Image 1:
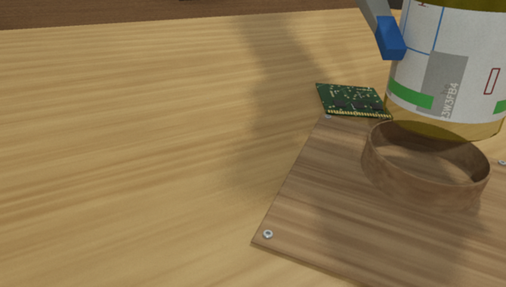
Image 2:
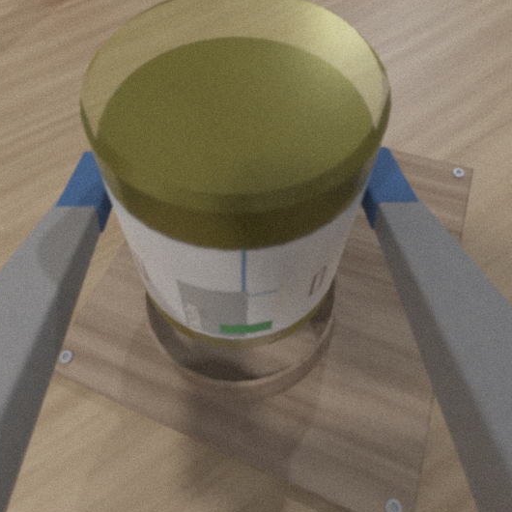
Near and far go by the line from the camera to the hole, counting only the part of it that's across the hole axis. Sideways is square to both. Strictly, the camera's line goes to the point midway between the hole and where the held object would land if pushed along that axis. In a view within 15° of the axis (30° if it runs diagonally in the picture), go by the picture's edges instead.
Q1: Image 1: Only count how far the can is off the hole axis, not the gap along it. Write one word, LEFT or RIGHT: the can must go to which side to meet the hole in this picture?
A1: RIGHT
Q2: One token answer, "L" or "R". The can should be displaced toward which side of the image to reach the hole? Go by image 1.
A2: R
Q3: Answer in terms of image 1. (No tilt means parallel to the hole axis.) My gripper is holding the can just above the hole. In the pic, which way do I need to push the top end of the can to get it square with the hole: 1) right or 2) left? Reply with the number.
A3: 1
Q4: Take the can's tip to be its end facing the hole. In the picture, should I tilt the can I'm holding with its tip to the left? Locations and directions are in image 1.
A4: Yes
